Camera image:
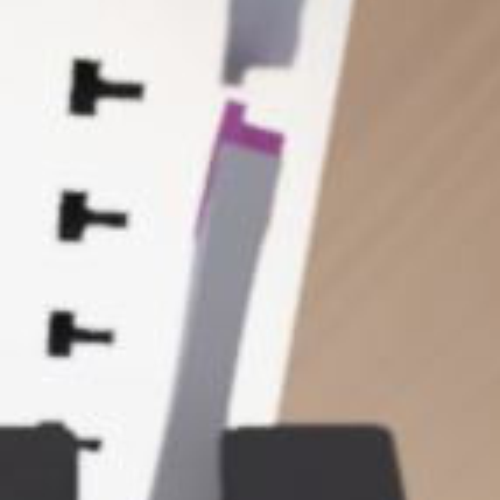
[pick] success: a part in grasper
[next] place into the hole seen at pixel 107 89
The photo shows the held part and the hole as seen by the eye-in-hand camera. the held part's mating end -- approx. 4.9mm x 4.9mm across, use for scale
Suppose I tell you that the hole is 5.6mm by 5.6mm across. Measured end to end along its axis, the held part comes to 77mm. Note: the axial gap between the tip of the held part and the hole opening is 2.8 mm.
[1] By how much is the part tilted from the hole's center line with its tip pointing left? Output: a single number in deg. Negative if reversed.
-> -9.1

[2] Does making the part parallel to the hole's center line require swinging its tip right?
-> No

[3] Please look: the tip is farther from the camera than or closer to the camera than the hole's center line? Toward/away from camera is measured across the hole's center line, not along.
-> Farther

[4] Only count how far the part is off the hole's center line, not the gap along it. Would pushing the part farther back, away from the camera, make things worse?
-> Yes

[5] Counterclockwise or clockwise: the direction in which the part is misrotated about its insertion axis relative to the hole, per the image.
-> clockwise

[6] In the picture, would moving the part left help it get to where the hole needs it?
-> Yes

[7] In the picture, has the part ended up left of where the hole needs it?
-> No

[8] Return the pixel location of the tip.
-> (251, 130)

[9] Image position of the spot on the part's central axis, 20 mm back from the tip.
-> (213, 329)

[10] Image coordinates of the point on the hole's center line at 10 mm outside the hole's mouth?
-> (104, 182)

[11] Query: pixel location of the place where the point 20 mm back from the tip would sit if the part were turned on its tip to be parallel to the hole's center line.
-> (264, 334)

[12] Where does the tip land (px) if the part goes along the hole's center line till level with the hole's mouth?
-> (250, 104)

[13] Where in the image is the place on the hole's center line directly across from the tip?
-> (106, 115)

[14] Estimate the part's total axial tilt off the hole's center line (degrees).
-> 9.1
